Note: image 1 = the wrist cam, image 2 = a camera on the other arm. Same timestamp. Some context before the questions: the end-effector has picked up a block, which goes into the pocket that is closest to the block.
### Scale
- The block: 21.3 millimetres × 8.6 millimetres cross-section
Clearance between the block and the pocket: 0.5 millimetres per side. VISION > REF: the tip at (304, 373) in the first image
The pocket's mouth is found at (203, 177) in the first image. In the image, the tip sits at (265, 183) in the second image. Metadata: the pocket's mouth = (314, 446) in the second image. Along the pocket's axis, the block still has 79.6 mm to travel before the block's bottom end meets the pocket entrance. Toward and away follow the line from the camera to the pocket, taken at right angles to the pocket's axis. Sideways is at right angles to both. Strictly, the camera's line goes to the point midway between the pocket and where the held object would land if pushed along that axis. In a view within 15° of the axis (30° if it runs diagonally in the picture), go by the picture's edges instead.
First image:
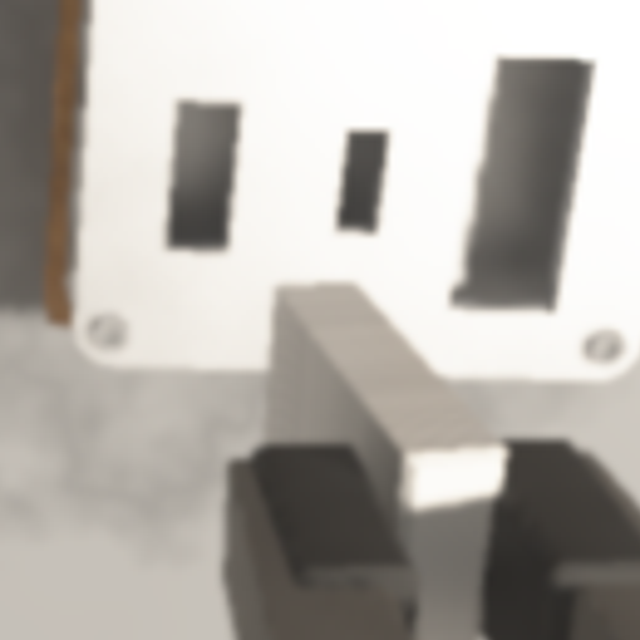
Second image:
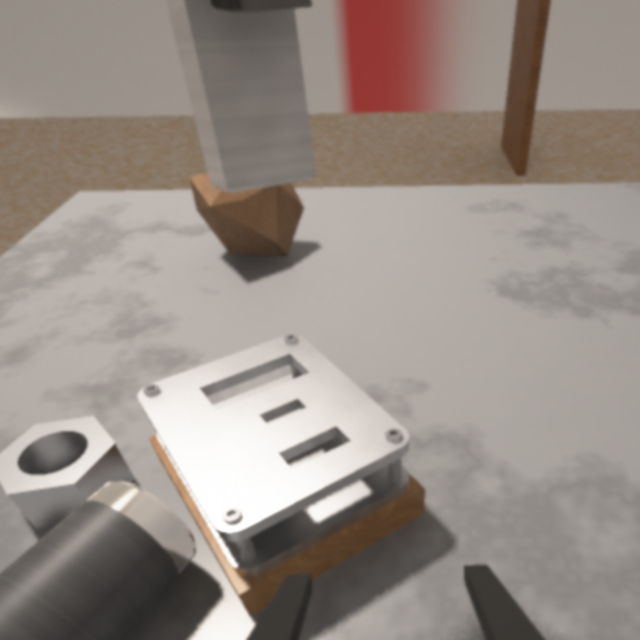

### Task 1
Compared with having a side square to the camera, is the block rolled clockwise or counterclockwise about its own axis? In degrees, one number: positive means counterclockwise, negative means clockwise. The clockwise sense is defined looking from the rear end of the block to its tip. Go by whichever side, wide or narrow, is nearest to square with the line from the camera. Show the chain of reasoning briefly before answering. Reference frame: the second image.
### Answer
Across its tip, its midline runs from (223, 190) to (303, 177)
Square to the camera, that would run from (219, 187) to (309, 180)
So it's rolled about 25° counterclockwise
Answer: 25

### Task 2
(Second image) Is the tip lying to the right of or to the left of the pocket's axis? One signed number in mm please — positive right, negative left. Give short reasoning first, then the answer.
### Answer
Tip at (265, 183), pocket at (314, 446)
Gap along the axis ≈ 79.6 mm
Pushed straight in, it lands at (314, 444)
Its miss has a component of 0.3 px left
Scale that way ≈ 3.05 px/mm
Offset = 0.3 / 3.05 = 0.1 mm
Answer: -0.1

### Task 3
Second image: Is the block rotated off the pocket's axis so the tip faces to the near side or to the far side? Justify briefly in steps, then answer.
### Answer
If it were straight, the block would be seen about 73° from end-on
It's seen about 82° from end-on
Its rear end leans 82 - 73 = 9° to the far side, so its tip points to the near side
Answer: Near side

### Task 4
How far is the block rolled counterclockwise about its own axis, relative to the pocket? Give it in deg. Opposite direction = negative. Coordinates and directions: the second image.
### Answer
3

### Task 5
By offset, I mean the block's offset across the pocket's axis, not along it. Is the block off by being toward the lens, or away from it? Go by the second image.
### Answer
Away from the lens, 1.2 mm.

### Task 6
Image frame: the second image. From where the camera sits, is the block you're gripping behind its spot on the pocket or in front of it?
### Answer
Behind
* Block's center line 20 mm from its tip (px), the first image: (365, 457)
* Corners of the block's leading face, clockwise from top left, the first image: (278, 288), (343, 284), (329, 454), (267, 459)
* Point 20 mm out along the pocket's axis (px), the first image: (221, 215)
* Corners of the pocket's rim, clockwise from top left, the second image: (277, 452), (336, 425), (351, 441), (291, 469)
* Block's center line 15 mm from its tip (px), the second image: (250, 101)
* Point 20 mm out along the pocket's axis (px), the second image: (305, 399)
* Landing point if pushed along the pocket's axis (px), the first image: (210, 180)

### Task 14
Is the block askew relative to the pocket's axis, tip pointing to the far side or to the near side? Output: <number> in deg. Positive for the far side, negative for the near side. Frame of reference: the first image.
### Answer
-7
